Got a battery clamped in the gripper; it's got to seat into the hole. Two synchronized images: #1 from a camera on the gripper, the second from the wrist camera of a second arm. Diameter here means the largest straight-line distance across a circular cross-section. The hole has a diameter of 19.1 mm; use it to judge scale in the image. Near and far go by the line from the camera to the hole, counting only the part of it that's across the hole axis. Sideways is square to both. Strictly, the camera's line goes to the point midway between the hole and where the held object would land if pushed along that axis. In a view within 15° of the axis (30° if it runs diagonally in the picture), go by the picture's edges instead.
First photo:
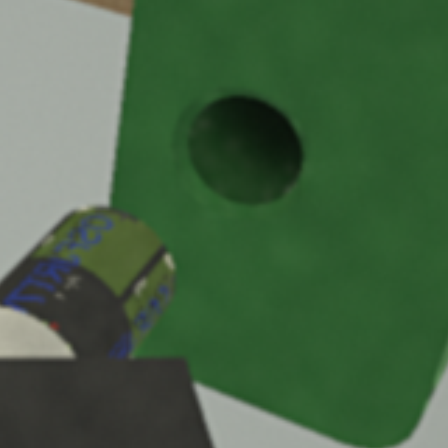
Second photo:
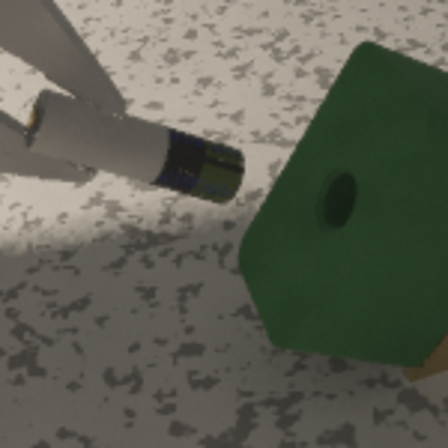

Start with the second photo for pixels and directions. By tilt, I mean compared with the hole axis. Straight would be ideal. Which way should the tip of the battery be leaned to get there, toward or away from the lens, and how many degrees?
Away from the lens, 2°
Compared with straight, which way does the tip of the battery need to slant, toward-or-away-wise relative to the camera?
Away from the camera
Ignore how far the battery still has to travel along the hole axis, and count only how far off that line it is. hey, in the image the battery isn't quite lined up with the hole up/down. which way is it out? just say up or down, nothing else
down
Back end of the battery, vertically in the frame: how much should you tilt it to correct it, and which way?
2°, down
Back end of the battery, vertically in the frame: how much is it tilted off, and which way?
2°, up
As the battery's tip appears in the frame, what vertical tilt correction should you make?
Tip tilted up
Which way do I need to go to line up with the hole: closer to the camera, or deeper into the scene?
Deeper into the scene.
